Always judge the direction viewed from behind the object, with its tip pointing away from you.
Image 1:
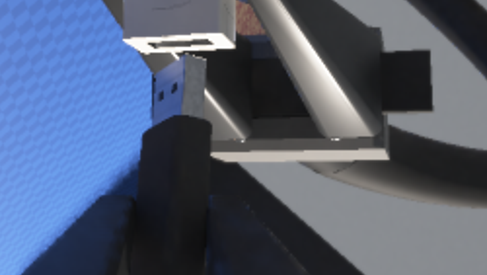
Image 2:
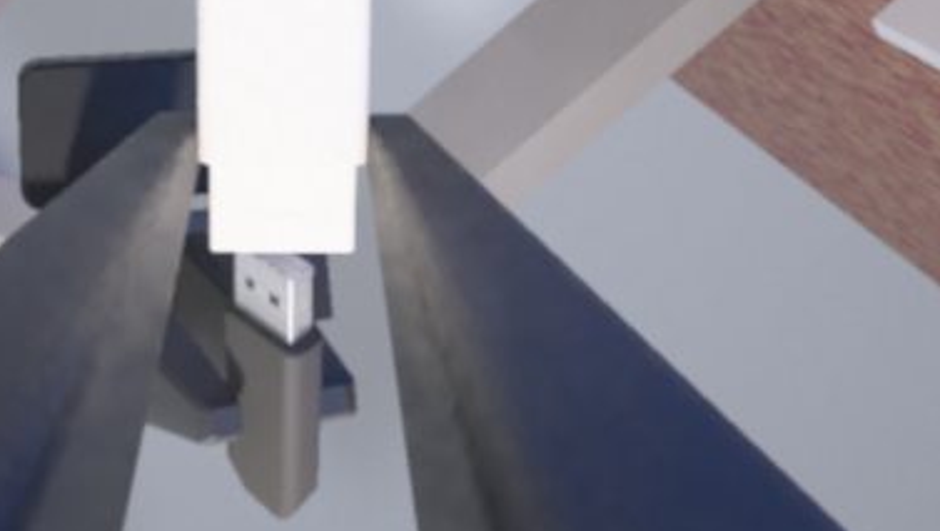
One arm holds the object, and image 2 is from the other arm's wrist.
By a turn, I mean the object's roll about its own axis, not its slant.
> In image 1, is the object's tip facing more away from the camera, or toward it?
Away
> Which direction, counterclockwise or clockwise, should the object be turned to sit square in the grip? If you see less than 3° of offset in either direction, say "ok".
Counterclockwise
